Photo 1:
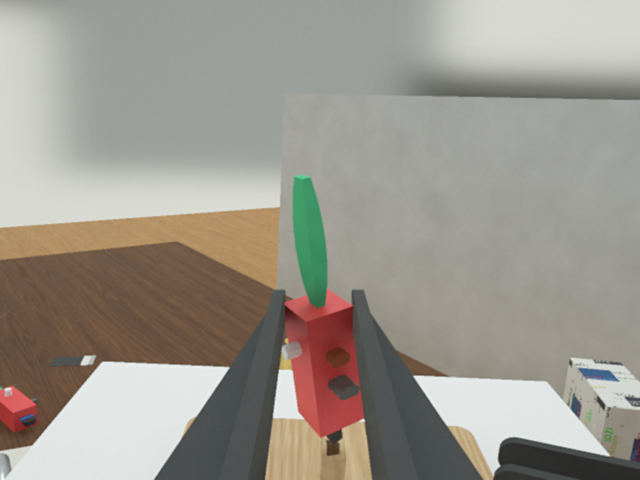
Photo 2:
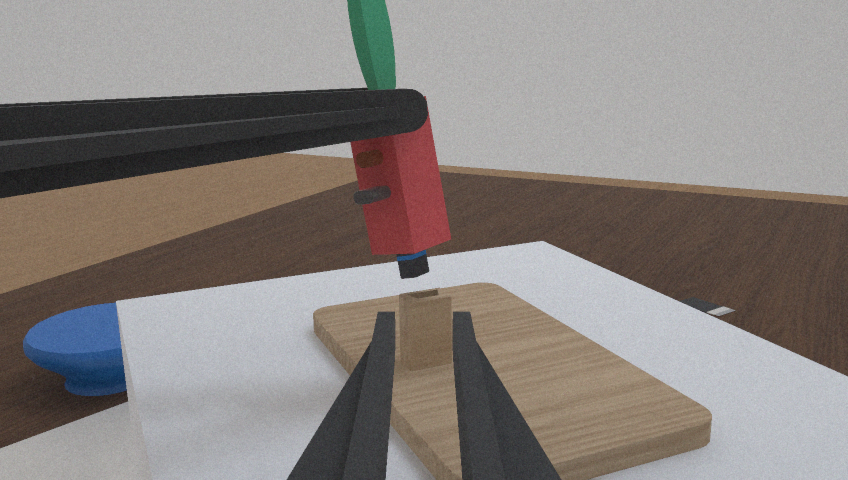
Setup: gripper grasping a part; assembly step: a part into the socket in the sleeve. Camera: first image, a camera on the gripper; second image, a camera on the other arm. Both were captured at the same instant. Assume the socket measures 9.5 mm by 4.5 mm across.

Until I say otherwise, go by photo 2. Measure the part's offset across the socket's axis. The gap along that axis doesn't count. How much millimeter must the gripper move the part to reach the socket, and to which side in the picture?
2.1 mm to the right
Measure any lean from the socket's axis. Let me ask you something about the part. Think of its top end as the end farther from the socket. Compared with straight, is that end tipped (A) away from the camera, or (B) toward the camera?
A
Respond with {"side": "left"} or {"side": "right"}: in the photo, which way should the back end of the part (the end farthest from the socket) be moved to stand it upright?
{"side": "right"}
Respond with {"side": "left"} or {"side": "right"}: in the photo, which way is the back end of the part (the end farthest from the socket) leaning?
{"side": "left"}
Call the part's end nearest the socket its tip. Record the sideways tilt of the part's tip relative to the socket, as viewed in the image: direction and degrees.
Right, 9°
